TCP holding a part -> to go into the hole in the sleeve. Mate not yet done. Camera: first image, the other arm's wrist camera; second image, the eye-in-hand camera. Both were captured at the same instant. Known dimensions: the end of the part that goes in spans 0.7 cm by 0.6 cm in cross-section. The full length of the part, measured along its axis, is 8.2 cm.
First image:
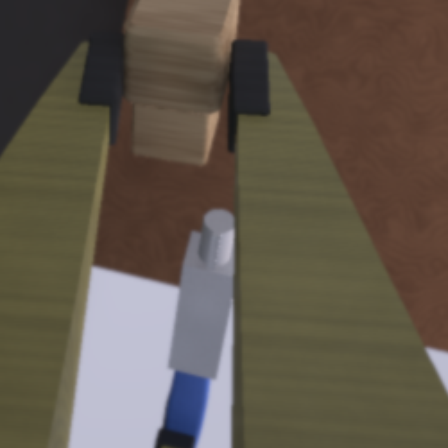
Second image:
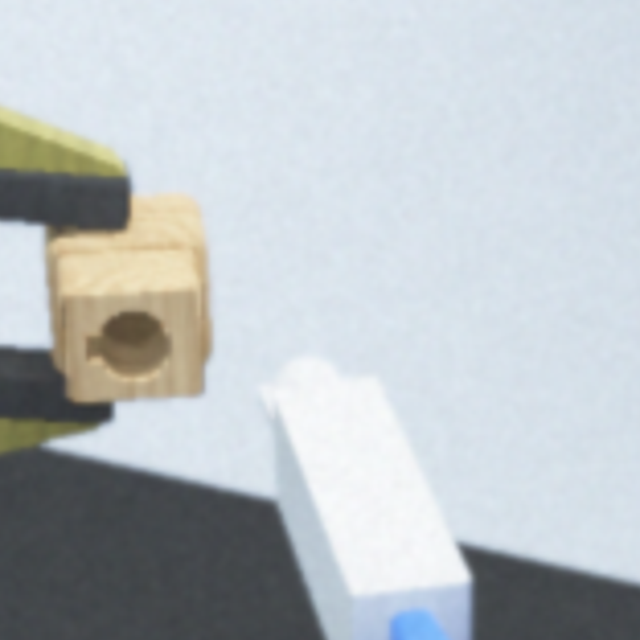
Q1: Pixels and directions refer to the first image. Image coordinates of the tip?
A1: (219, 221)
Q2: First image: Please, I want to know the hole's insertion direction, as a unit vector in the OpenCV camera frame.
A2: [0.01, -0.82, -0.57]
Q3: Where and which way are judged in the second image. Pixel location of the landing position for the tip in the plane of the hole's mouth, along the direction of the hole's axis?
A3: (275, 269)
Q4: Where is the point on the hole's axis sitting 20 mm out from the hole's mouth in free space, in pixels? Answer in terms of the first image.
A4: (170, 228)
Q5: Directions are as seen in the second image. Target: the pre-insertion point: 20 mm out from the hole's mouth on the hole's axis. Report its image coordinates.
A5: (142, 429)
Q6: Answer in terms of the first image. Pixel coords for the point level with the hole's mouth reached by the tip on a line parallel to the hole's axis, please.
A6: (232, 90)
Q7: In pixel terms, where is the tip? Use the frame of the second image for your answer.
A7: (304, 389)
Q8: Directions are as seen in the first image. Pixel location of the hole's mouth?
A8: (175, 134)
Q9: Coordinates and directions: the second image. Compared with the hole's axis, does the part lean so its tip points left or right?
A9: left
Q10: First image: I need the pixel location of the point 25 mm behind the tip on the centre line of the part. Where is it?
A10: (205, 304)
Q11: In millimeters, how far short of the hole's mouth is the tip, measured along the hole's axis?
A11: 29.6 mm
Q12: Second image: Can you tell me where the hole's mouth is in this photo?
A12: (134, 346)
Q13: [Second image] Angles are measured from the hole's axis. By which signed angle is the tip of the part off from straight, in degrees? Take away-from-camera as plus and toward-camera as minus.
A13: -4°
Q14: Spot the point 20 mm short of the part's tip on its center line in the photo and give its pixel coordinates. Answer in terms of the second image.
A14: (350, 499)
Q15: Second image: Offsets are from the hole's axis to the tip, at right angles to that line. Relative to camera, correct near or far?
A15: Far
